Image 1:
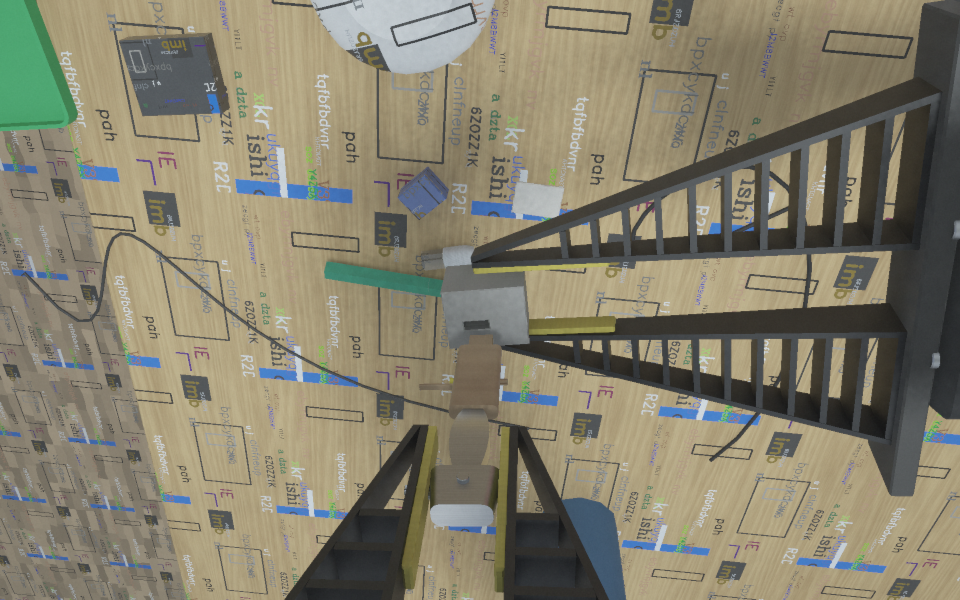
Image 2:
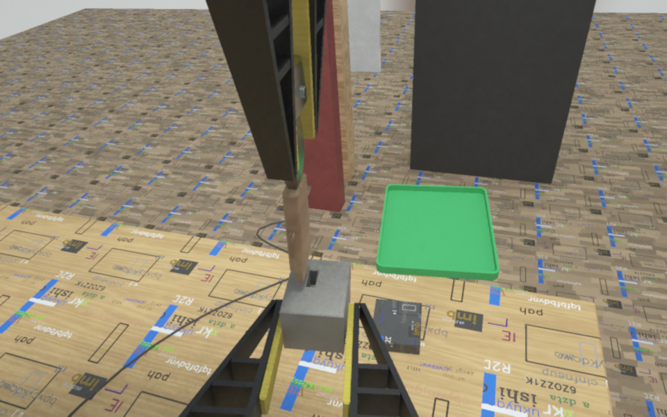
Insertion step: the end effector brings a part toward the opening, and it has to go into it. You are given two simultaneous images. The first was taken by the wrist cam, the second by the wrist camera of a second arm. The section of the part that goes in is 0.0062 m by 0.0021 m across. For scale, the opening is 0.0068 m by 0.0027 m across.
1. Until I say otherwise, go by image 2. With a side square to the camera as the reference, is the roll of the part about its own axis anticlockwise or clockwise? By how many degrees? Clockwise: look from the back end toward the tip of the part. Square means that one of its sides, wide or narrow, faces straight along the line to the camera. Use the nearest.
16° clockwise

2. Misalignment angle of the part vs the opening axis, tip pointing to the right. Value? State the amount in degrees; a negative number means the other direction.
0

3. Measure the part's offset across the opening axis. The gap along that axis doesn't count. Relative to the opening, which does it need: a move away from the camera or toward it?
away

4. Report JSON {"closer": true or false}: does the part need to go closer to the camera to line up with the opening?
{"closer": false}

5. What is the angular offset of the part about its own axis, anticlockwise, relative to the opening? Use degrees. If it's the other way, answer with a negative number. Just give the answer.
-3
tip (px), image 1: (481, 337)
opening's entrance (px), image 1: (476, 325)
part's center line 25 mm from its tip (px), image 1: (475, 394)
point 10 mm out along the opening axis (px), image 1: (473, 345)
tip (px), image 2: (302, 275)
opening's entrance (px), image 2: (312, 277)
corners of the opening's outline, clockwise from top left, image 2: (309, 269), (318, 270), (314, 286), (305, 286)
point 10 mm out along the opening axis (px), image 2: (310, 252)
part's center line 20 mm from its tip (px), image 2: (297, 221)
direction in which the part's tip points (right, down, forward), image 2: [0.02, 0.80, 0.60]
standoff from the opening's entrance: 2.2 mm
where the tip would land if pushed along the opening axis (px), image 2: (302, 280)
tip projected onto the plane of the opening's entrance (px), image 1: (482, 333)

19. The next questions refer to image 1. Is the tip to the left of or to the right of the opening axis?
right

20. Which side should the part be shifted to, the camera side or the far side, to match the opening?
The camera side, 2.3 mm.

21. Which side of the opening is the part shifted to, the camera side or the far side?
The far side, 2.3 mm.
